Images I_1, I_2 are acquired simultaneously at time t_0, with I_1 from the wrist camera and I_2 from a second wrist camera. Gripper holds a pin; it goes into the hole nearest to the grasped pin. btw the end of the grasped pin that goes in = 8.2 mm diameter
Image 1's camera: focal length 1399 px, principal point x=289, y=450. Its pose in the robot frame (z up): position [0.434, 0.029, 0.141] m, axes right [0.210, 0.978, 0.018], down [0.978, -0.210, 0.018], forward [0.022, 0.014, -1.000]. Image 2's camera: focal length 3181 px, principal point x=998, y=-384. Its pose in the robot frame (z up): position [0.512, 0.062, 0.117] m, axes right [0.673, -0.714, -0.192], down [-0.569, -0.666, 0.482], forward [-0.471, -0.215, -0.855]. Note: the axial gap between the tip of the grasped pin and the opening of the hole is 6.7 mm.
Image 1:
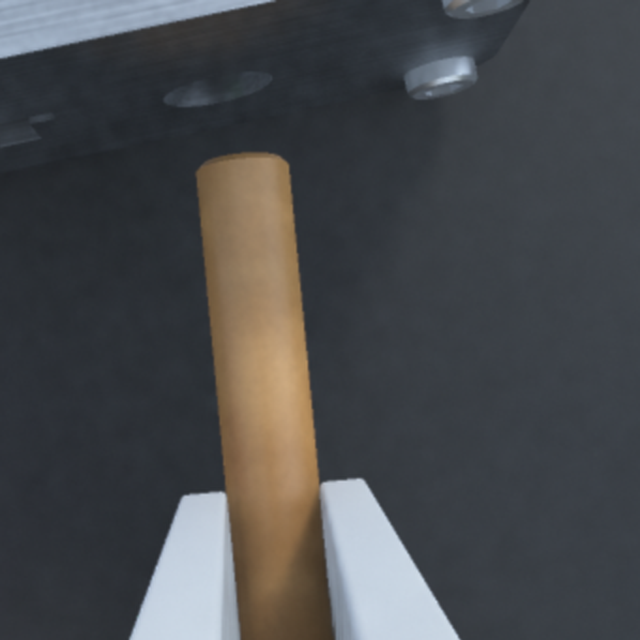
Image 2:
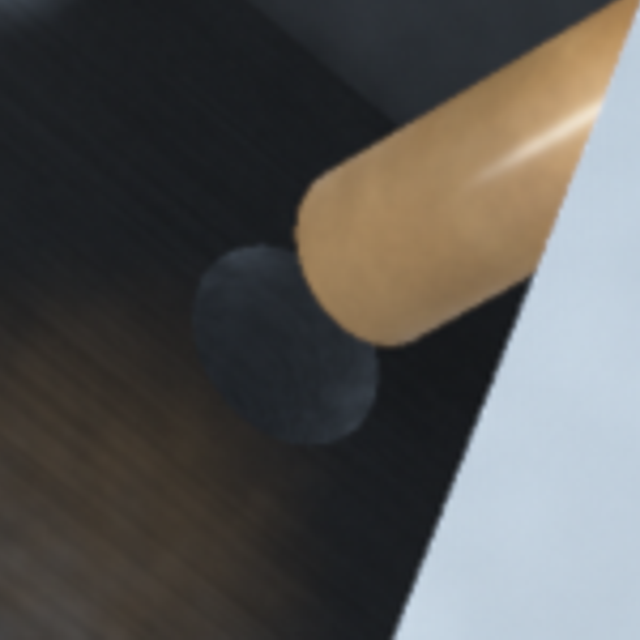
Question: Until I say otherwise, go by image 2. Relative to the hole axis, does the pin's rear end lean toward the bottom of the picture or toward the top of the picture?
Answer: Down
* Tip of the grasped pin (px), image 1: x=241, y=162
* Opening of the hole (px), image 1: x=218, y=89
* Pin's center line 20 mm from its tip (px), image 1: x=263, y=386
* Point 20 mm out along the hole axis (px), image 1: x=265, y=311
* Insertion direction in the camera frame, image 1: [-0.21, -0.98, -0.02]
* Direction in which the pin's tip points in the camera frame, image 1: [-0.10, -1.00, 0.02]
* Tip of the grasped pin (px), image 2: x=363, y=260
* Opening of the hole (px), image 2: x=286, y=343
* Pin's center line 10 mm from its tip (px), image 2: x=514, y=173
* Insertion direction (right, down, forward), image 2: [-0.67, 0.57, 0.47]
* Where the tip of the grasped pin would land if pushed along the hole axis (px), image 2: x=277, y=330
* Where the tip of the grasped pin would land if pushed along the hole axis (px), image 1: x=225, y=88
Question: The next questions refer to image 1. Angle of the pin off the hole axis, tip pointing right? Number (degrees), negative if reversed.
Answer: +7
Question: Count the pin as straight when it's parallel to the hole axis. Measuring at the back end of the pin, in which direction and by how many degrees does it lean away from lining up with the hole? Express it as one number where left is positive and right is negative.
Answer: +7°
